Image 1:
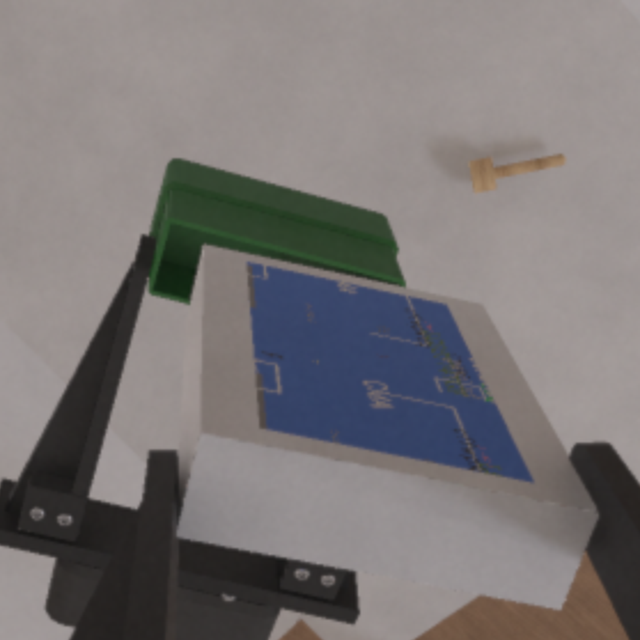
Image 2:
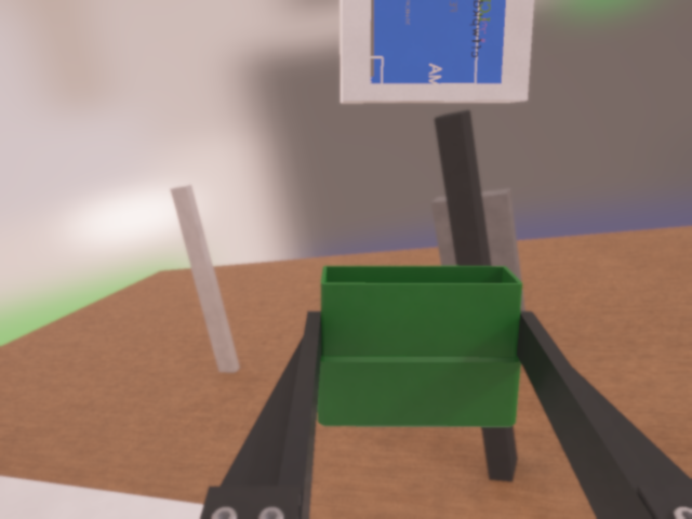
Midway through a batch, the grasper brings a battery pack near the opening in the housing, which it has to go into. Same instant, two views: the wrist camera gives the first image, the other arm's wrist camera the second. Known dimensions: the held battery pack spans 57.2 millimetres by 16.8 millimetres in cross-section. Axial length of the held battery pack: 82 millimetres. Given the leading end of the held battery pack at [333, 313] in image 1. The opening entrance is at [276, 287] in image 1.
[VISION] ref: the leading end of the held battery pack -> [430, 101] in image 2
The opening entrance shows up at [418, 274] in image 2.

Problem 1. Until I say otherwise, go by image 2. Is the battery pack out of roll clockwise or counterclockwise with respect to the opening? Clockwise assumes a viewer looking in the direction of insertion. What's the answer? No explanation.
counterclockwise

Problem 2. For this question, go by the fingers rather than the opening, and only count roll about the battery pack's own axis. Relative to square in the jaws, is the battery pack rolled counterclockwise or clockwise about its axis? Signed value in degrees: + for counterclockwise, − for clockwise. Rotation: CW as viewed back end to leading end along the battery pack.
-14

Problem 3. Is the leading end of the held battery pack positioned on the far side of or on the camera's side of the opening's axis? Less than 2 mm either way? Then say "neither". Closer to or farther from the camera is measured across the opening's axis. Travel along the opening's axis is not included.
far side

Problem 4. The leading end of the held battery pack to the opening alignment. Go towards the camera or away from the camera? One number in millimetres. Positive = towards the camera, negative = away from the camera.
+17.8

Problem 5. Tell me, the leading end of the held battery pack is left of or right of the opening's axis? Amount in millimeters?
1.9 mm right

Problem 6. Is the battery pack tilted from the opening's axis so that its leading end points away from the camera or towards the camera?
towards
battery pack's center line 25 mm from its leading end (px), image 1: [346, 362]
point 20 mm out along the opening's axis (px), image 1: [280, 319]
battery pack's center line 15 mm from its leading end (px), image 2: [431, 52]
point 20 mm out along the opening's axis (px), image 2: [420, 212]
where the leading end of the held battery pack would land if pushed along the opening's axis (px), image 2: [424, 260]
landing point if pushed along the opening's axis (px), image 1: [314, 226]
